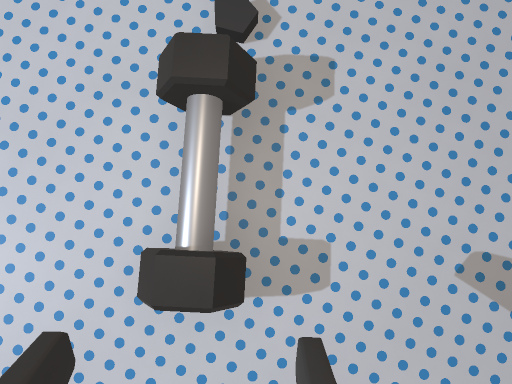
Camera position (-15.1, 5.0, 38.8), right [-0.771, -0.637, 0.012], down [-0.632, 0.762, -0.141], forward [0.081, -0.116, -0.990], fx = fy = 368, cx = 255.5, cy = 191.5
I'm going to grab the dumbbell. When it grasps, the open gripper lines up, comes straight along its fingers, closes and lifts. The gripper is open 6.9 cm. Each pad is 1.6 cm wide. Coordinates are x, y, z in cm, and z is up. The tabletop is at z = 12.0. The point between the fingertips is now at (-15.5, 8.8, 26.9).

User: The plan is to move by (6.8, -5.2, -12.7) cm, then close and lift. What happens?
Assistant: It's held firmly, and lifts cleanly.

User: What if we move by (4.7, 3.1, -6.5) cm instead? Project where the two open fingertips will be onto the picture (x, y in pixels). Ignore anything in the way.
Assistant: (22, 297) and (166, 300)

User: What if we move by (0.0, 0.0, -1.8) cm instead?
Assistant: (96, 333) and (290, 337)

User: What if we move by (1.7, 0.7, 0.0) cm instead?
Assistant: (15, 329) and (239, 334)

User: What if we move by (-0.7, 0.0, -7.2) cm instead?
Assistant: (151, 316) and (289, 319)
